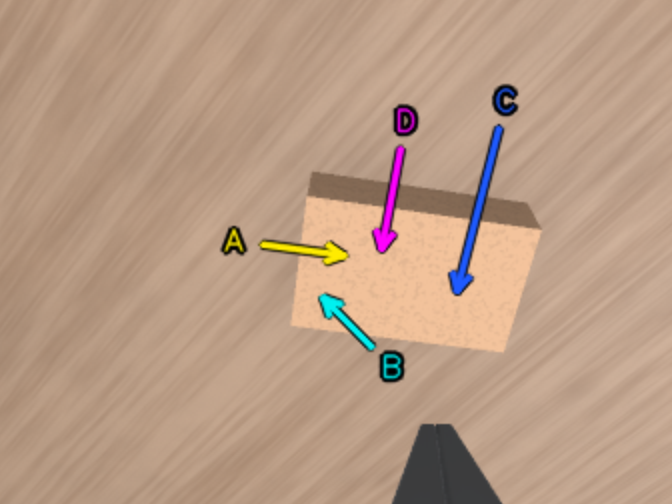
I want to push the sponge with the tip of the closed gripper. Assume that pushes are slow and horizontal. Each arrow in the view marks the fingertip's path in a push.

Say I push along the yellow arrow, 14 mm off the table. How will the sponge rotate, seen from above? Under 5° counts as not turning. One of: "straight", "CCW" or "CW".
straight
